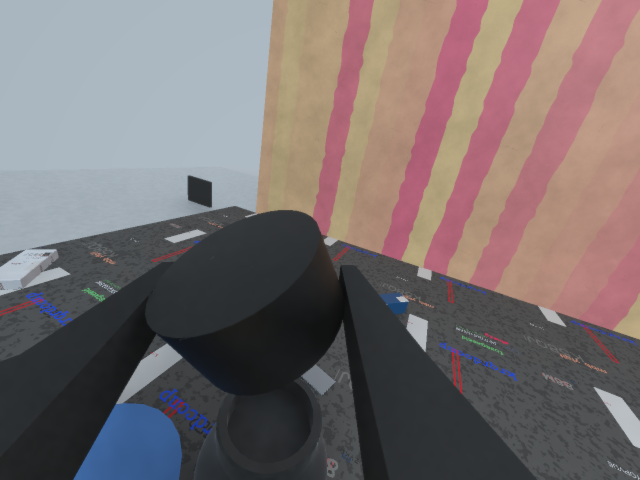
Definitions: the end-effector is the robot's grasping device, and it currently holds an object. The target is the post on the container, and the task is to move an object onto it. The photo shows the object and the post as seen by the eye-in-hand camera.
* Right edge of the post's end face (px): x=320, y=415
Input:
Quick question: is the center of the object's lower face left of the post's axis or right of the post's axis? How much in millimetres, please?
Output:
Left, 4.9 mm
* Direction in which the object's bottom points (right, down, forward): [0.31, 0.78, 0.54]
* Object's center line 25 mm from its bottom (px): x=237, y=261
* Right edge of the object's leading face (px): x=344, y=299
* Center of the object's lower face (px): x=272, y=315
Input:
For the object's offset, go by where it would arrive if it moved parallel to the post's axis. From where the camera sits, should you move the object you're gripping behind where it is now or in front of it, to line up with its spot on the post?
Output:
Behind
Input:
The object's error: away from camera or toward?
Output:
Toward the camera.
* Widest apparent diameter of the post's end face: 106 px
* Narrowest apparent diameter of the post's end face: 99 px
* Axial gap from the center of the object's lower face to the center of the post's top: 54.1 mm
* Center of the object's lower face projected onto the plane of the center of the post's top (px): x=259, y=418
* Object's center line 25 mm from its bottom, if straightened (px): x=281, y=249
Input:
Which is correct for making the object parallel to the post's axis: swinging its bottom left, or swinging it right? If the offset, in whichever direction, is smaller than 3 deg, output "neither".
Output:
Left
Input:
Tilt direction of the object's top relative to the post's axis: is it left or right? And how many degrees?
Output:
Left, 28 deg
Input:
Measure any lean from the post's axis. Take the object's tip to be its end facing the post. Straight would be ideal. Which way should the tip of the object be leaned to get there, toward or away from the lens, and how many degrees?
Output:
Toward the lens, 12°
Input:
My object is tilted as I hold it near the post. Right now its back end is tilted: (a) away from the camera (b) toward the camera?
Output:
b
